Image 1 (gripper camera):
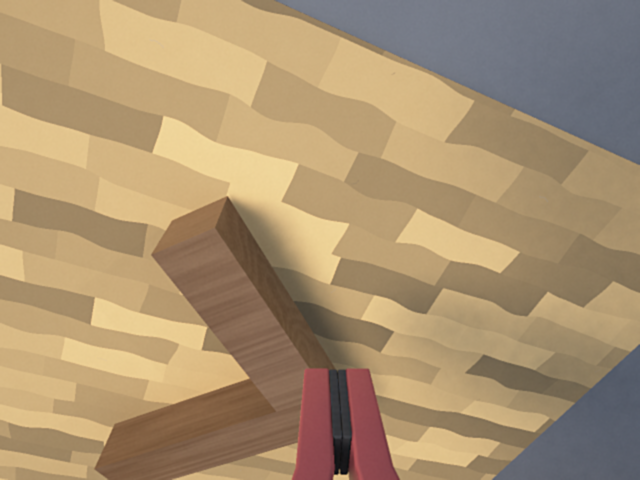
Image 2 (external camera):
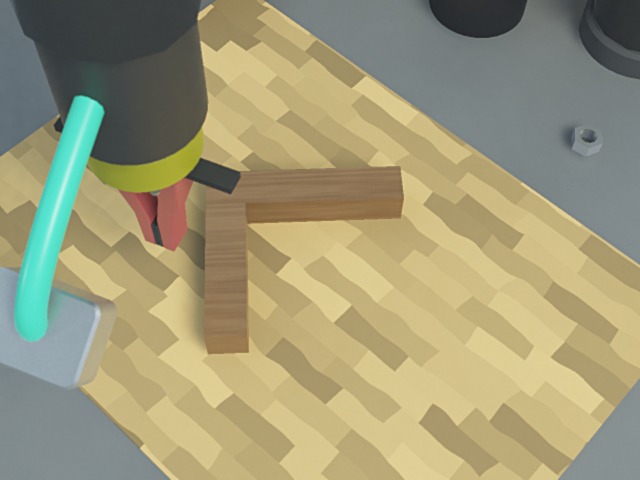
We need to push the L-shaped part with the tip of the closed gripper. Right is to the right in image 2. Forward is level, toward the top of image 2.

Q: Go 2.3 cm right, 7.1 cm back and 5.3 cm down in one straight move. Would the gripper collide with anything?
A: Yes.
